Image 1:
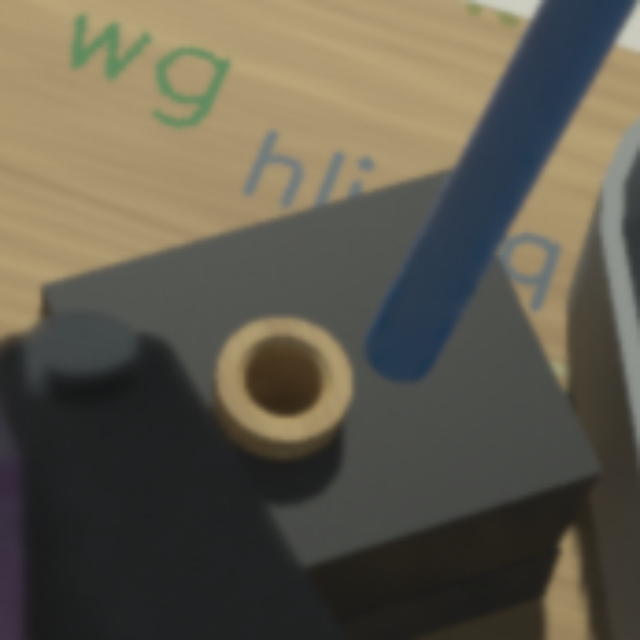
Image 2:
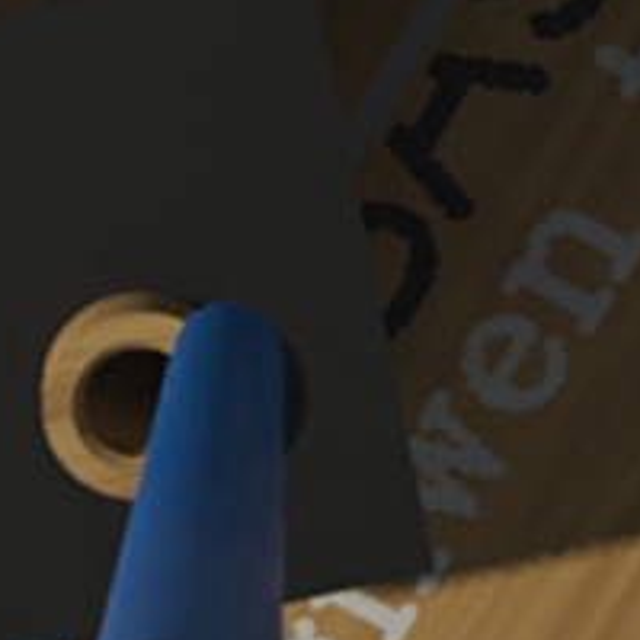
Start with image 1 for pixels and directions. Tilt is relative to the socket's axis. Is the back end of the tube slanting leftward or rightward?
It slants rightward.
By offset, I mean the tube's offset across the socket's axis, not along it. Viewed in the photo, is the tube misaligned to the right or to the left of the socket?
Right
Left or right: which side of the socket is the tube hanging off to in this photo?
right
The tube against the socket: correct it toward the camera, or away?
away
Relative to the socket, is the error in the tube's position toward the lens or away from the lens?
Toward the lens
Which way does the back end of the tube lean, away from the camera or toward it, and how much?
Away from the camera, 8 degrees.
